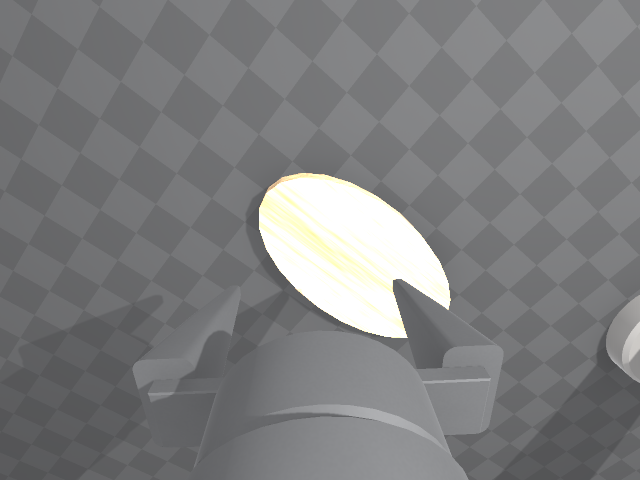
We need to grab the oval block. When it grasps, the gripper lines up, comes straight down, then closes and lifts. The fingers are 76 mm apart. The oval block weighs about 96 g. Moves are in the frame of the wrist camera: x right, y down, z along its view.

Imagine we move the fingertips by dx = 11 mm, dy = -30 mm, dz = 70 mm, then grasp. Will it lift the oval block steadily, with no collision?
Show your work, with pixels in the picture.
Open fingertips: (279, 232) and (388, 228)
Their height above the table: 7 mm
Way in: a finger hits the oval block at (391, 235).
Answer: No.
